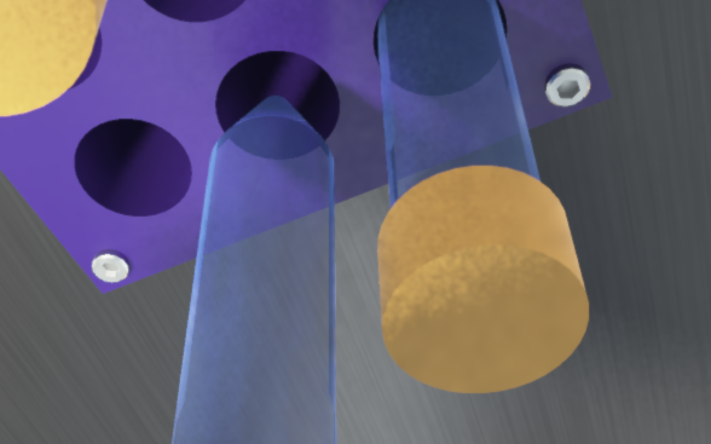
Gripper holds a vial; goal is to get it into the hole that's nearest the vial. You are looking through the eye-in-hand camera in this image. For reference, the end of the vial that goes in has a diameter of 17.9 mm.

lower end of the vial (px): x=275, y=108
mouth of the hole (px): x=277, y=107
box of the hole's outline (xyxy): [215, 50, 340, 159]
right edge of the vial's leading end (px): x=290, y=109
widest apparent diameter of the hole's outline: 124 px
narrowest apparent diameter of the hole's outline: 108 px
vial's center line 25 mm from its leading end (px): x=269, y=208
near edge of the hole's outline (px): x=280, y=50
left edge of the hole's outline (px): x=215, y=103
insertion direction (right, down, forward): [0.04, -0.71, 0.70]
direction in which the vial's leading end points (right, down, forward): [0.04, -0.71, 0.70]
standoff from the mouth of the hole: 1.4 mm
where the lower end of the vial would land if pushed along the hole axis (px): x=275, y=103
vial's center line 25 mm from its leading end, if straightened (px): x=269, y=208

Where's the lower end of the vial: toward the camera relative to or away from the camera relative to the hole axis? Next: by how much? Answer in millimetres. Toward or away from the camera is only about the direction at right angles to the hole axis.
0.6 mm toward

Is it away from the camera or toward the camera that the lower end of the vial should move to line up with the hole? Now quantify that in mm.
0.6 mm away
